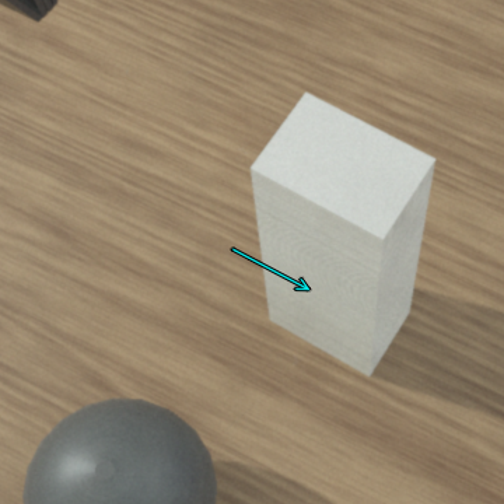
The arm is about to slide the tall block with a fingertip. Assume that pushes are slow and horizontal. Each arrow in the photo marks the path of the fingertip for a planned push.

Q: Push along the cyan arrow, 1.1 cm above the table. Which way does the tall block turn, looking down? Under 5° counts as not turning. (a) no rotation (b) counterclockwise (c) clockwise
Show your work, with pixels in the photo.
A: The push goes from (232, 249) to (308, 289).
In the photo, it goes mostly right.
The center of mass is at (341, 250). Projected to the push's height, it's at (340, 305).
The push's line passes through the center of mass.
Pushing right, through the center of mass, slides it with almost no turn.
Answer: a
